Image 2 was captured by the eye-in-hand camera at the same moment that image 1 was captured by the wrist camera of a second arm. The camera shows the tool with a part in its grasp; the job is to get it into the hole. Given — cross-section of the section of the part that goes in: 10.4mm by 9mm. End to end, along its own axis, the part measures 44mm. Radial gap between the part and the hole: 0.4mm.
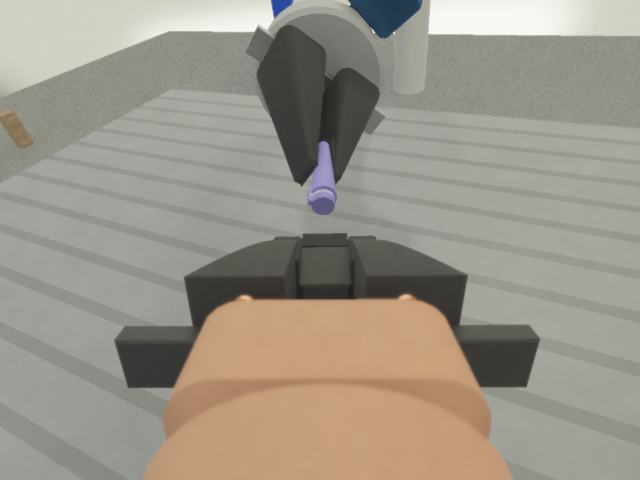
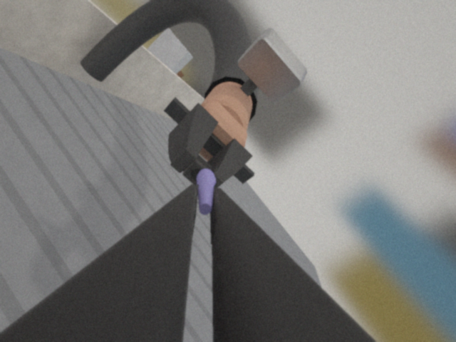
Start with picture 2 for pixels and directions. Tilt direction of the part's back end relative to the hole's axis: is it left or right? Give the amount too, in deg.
0°
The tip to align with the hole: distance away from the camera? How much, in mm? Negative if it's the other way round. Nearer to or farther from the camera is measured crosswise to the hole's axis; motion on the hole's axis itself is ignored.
5.5
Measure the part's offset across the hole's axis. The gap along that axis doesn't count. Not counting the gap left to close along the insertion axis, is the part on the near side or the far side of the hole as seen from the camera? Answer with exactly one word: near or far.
near
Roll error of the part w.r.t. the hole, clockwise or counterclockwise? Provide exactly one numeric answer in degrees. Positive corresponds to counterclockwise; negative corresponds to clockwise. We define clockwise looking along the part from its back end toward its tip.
19
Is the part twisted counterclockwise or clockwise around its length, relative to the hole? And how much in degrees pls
19° counterclockwise
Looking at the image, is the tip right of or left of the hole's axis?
right
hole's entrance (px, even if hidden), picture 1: (324, 246)
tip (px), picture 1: (323, 206)
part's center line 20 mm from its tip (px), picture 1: (323, 176)
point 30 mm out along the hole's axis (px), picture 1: (324, 196)
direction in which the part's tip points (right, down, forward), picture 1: [0.00, 0.68, -0.73]
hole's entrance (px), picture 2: (197, 175)
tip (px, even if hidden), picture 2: (205, 175)
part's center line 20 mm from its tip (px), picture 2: (205, 188)
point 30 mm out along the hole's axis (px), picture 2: (195, 194)
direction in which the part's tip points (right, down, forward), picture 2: [-0.06, -0.32, 0.94]
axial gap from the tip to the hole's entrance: 13.7 mm
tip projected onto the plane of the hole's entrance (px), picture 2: (205, 168)
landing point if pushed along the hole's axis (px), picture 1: (323, 230)
